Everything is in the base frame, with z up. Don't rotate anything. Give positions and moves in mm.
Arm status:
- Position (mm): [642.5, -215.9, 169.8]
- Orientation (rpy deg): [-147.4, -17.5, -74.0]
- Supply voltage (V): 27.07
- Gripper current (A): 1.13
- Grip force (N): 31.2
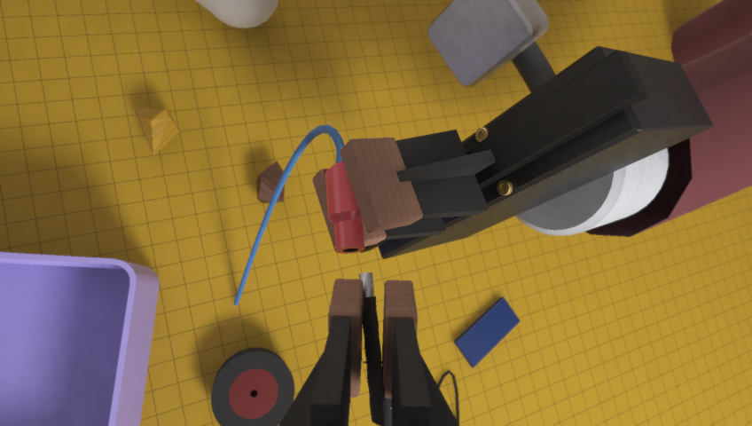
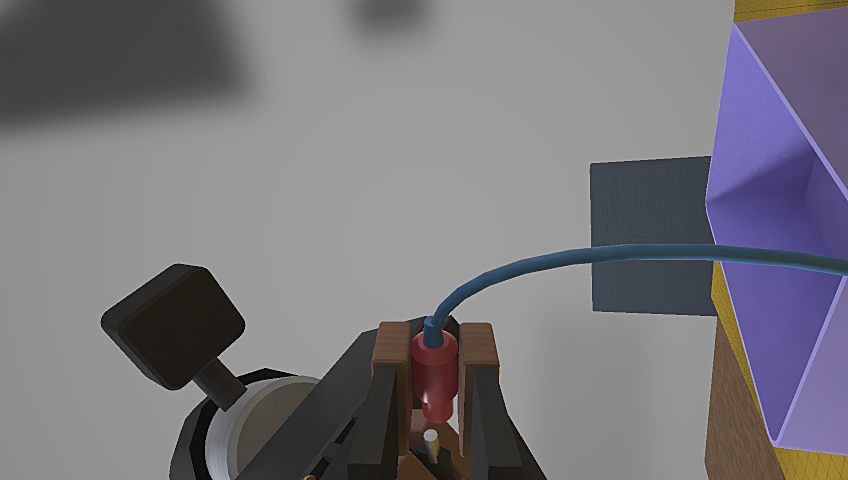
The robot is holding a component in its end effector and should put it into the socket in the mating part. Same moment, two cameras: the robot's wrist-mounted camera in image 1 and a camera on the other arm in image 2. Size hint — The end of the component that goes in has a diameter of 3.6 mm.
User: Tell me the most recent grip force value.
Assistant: 31.2 N
